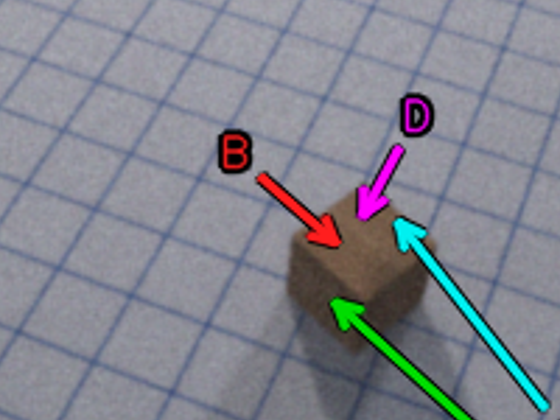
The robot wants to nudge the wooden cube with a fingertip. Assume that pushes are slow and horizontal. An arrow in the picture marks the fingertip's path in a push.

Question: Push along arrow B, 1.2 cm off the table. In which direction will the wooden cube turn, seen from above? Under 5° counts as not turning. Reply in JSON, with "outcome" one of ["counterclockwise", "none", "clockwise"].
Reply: {"outcome": "none"}
